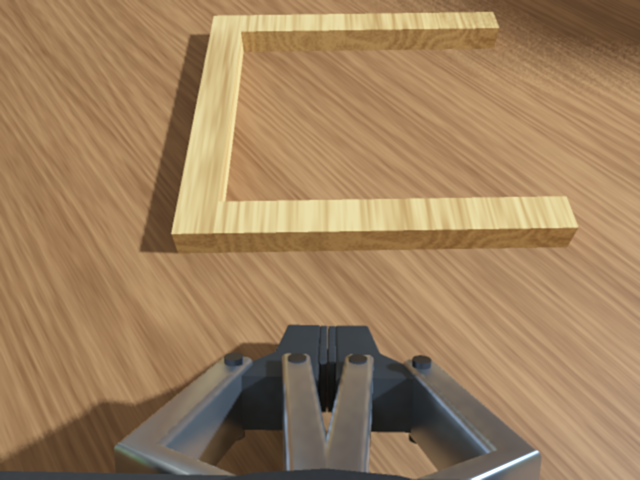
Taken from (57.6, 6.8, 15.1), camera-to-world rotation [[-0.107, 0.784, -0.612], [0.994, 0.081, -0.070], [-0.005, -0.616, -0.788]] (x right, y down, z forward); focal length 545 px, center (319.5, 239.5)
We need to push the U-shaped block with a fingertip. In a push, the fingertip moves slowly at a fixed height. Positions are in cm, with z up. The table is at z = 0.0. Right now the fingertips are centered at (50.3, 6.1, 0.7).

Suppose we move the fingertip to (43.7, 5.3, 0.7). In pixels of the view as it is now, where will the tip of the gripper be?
(322, 182)

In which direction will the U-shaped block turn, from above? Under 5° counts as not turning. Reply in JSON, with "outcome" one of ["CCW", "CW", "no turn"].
{"outcome": "no turn"}

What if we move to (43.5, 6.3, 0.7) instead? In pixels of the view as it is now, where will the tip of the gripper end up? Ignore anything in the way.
(349, 180)
